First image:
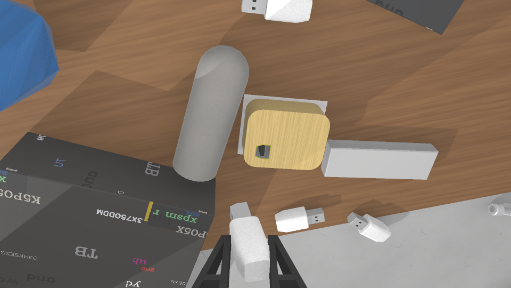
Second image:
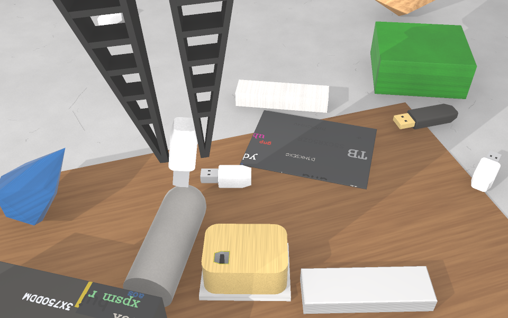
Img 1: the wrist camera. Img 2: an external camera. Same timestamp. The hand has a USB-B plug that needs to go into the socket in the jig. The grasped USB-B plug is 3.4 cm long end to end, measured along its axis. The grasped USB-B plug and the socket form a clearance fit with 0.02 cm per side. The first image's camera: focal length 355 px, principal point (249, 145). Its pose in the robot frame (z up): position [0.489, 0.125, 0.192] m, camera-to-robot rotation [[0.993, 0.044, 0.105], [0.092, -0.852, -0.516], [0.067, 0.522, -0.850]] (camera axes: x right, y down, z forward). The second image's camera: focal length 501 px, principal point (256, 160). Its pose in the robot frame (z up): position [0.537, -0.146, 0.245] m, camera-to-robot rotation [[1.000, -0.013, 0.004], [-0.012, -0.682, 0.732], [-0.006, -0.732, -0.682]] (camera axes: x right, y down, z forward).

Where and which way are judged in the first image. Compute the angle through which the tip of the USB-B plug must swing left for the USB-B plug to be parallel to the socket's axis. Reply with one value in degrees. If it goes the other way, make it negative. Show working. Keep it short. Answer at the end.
Tip at (238, 210)
30 mm back along its center line: (254, 262)
If it were straight, that would be at (242, 261)
The difference has a component of 11.8 px right
At about 2.78 px/mm, that's 11.8 / 2.78 = 4.2 mm
Its back end leans asin(4.2 / 30) = 8° that way, so its tip points left
So: -8
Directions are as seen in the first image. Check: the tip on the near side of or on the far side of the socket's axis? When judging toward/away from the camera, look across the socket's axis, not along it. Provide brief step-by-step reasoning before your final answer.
The first image: tip at (238, 210), socket at (262, 151)
The second image: tip at (180, 181), socket at (221, 257)
Let g be the gap along the axis, d the offset away from the first image's camera, and s the offset to the right in the first image
s ≈ -16.5 mm
In the first image it looks 22.1 mm out along the axis: 0.48 g + 0.87 d + 0.07 s = 22.1
In the second image it looks 37.0 mm out along the axis: 0.66 g - 0.75 d + 0.1 s = 37.0
Solving: g = 54.7 mm, d = -3.4 mm
So: Near side
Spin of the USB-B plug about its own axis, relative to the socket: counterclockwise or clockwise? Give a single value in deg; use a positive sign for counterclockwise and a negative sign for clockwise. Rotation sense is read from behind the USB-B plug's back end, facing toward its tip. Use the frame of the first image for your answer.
6
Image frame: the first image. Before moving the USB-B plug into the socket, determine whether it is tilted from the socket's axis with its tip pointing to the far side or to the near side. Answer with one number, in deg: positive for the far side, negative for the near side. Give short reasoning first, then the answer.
If it were straight, the USB-B plug would be seen about 37° from end-on
It's seen about 41° from end-on
Its back end leans 41 - 37 = 4° to the far side, so its tip points to the near side
So: -4
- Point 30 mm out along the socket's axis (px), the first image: (269, 179)
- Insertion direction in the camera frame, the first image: [-0.08, -0.45, 0.89]
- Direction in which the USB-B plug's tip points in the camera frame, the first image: [-0.22, -0.48, 0.85]
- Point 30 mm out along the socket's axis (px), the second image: (218, 218)
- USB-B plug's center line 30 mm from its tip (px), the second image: (184, 131)
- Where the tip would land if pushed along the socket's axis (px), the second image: (190, 258)
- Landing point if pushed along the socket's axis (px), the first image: (233, 151)
